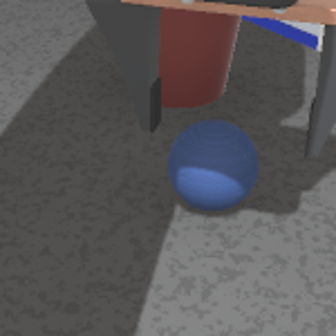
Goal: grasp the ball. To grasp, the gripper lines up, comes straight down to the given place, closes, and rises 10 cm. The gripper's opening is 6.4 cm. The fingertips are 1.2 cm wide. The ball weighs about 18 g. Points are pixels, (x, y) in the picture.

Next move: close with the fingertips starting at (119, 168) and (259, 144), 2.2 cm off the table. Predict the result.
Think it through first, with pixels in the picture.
Way in: clear.
The fingers overlap it by 1.7 cm from their tips.
Width at the pads: 3.7 cm
Once gripped, the pads press on it about 10° from head-on.
Weight: about 18 g
Center of mass: (212, 165), 0.6 cm horizontally from the middle of where it's gripped
The pads can hold that.
Answer: It's held firmly, and lifts cleanly.
